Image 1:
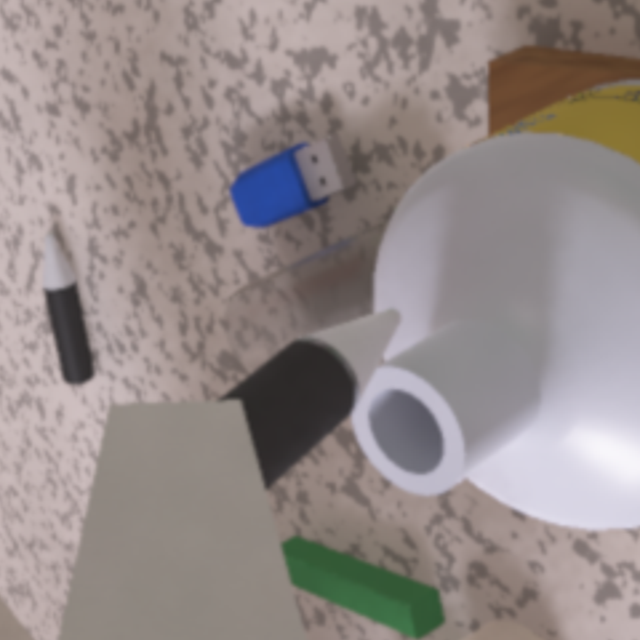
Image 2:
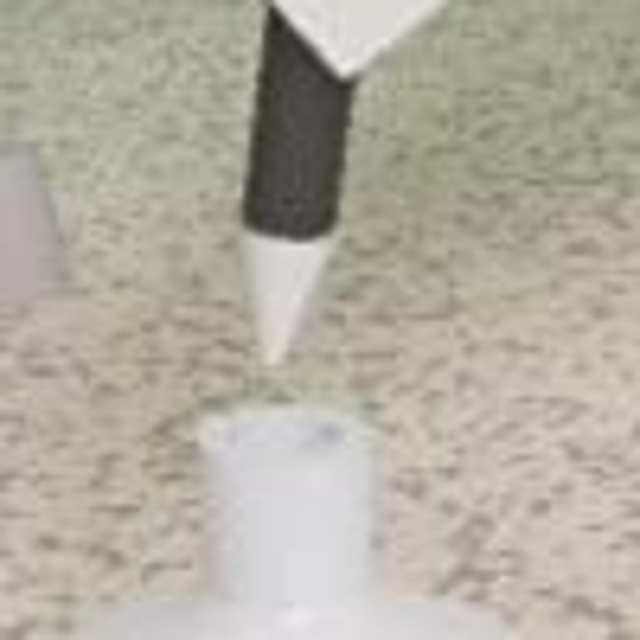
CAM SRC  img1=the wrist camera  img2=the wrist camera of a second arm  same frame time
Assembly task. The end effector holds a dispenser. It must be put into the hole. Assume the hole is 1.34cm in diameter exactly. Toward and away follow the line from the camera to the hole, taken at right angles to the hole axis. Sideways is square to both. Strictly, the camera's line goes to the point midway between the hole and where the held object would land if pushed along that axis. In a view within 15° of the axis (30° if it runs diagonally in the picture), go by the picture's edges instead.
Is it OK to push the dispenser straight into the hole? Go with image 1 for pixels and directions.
No. Swing the dispenser's tail end 7° toward the top of the picture and 2° further from the camera, pivoting on its leading end. Shift the dispenser 14.2 mm toward the bottom of the picture and 13.2 mm further from the camera. Then push it straight in.
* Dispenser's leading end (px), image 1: [394, 316]
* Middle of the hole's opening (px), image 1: [405, 431]
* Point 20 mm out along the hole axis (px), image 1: [310, 494]
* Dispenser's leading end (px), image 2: [271, 361]
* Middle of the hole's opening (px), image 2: [284, 433]
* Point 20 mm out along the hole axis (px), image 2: [282, 265]
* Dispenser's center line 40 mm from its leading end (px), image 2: [311, 44]
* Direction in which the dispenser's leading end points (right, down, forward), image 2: [-0.15, 0.94, 0.29]
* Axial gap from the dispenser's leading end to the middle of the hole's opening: 2.6 mm
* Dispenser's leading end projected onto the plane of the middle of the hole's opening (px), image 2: [271, 382]
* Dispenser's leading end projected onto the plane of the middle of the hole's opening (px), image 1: [406, 309]
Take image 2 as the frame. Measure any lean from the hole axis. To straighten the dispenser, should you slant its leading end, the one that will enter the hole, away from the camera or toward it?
toward
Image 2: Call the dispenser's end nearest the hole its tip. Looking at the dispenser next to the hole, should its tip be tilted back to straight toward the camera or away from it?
Its tip should be tilted back toward the camera.
